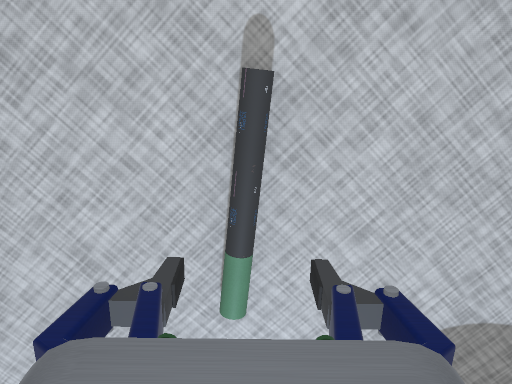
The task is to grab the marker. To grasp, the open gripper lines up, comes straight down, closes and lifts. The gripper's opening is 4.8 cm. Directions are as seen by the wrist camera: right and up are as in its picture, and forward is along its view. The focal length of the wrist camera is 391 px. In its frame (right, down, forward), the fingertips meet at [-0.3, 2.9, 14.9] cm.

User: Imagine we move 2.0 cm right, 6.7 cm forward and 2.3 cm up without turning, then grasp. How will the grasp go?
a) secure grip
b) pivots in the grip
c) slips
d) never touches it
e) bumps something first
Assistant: e

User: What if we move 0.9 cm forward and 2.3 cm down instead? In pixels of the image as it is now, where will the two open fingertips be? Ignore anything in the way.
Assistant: [188, 321] and [307, 322]

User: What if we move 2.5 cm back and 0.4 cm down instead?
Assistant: [170, 295] and [321, 297]

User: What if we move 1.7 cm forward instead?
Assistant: [192, 260] and [304, 261]

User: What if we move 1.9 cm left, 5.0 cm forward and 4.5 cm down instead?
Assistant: [164, 337] and [259, 338]
